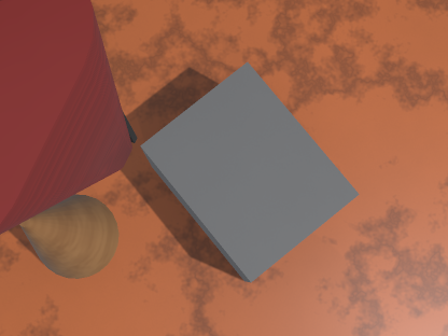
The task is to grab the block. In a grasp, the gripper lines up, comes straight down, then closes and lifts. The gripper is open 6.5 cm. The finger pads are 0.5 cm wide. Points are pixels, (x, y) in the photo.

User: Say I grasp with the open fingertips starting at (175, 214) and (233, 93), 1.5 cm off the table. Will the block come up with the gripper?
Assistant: No.
